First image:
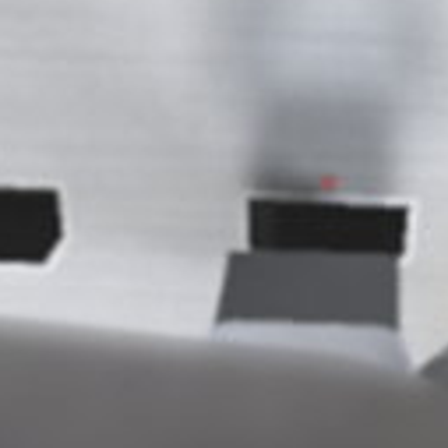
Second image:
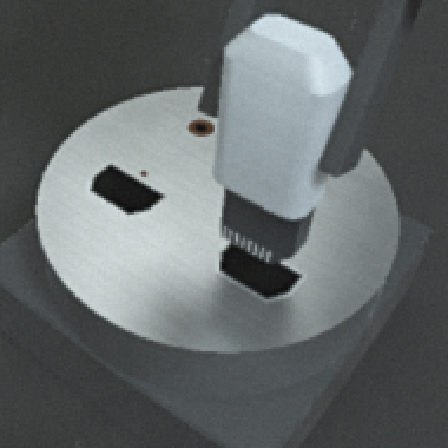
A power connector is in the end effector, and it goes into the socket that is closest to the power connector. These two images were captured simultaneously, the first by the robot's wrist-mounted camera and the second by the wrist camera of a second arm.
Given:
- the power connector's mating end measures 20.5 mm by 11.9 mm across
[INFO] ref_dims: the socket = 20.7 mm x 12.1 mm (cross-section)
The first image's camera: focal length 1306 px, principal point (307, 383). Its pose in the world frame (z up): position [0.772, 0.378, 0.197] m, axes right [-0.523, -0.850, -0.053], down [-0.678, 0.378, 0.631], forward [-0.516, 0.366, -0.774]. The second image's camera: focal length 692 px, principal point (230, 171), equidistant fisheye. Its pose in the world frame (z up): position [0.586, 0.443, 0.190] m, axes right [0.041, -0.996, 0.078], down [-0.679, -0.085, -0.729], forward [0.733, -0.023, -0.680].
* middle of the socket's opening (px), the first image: (326, 241)
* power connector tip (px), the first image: (314, 293)
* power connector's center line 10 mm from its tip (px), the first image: (309, 340)
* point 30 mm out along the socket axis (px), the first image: (315, 388)
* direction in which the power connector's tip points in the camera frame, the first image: [0.06, -0.60, 0.80]
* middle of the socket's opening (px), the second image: (256, 270)
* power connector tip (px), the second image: (258, 236)
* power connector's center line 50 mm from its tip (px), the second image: (288, 58)
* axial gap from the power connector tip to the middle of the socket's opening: 12 mm
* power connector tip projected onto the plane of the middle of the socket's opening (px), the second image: (253, 267)
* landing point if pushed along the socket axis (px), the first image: (318, 239)

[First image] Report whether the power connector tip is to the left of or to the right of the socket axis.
left

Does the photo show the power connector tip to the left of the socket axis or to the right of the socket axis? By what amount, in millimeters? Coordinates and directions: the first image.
left, 1 mm

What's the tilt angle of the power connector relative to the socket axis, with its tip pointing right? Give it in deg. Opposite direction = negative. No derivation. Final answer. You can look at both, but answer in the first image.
0.5

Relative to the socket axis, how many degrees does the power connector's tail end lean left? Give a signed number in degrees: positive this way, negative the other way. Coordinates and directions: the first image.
0.5

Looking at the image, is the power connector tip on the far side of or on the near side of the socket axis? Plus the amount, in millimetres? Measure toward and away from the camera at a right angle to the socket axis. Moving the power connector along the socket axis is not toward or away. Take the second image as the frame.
far side, 1 mm
